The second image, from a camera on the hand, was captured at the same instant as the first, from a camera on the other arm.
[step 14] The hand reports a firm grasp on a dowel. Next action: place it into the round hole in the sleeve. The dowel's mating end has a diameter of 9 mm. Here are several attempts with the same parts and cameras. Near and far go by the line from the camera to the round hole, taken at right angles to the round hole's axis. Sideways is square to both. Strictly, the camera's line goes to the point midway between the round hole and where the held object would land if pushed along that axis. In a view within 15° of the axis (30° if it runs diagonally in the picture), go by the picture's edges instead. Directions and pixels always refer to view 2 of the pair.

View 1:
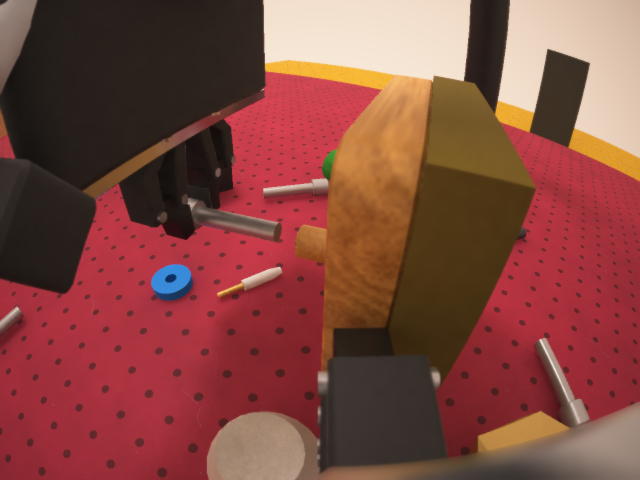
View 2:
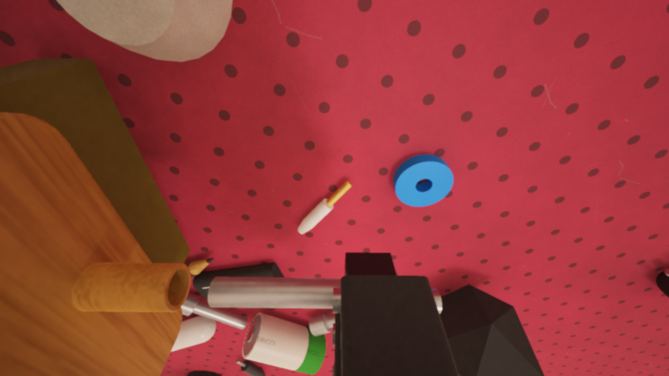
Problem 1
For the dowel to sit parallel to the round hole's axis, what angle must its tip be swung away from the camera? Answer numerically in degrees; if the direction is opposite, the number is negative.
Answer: 0.0
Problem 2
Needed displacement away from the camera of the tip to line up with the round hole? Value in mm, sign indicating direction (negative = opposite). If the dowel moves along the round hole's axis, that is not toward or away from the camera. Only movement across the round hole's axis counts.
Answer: -0.6
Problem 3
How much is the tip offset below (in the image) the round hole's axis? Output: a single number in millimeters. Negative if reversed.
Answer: 1.3
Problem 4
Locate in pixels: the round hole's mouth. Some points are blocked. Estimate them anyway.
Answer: x=179, y=286
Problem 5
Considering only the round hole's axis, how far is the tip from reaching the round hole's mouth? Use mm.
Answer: 11.3 mm

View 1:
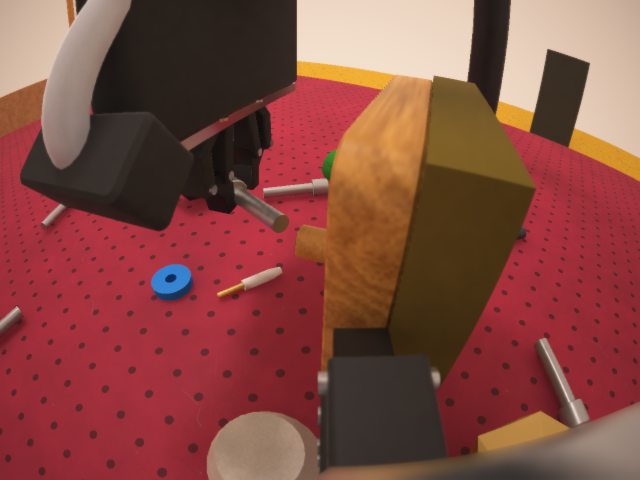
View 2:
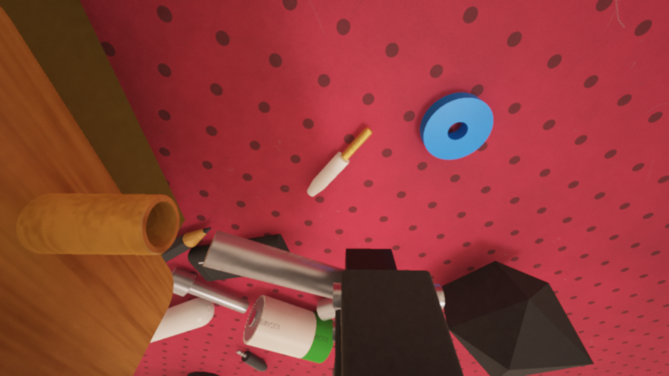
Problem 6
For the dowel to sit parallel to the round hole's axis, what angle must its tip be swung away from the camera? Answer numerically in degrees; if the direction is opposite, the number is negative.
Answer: 26.8
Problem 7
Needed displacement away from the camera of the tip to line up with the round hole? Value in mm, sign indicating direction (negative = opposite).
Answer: -1.9
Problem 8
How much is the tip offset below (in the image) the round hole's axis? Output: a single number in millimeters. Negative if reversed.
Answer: 5.5
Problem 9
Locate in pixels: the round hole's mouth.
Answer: x=162, y=224
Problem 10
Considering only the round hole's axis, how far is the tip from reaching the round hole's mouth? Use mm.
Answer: 11.3 mm

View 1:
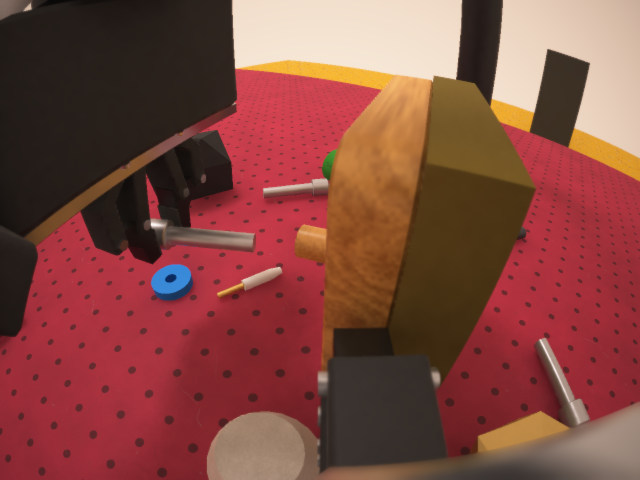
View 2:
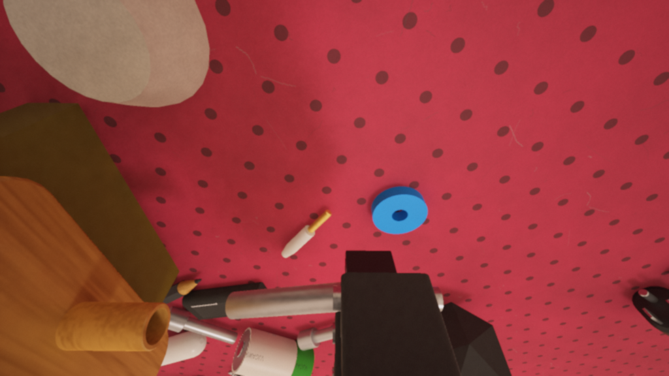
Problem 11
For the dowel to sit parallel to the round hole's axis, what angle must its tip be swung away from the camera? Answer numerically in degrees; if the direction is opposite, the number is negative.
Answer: -16.3
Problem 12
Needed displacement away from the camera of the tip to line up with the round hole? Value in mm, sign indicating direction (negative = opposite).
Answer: -3.1
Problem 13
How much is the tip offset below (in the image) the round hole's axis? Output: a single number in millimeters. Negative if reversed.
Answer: -6.7
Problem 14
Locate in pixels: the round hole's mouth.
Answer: x=157, y=325
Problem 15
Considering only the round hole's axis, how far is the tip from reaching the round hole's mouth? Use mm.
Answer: 23.4 mm
